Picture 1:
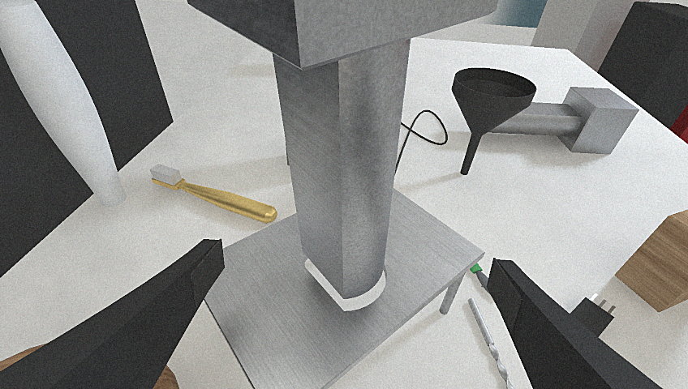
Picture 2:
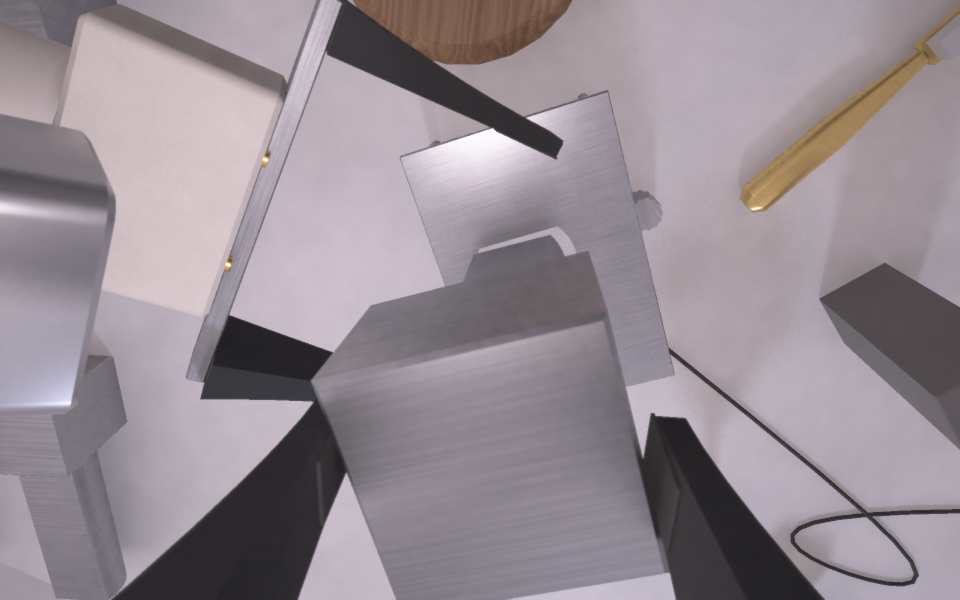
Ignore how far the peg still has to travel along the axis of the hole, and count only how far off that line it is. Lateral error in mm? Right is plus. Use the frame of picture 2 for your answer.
-3.0 mm

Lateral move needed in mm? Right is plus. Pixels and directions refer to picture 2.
3.0 mm

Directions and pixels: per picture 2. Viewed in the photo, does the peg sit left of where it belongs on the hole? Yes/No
Yes

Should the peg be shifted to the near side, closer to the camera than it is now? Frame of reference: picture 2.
No

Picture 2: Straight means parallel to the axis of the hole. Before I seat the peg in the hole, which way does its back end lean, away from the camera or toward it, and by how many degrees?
Toward the camera, by 4 degrees.

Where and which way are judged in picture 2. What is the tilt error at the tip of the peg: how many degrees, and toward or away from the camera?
4° away from the camera
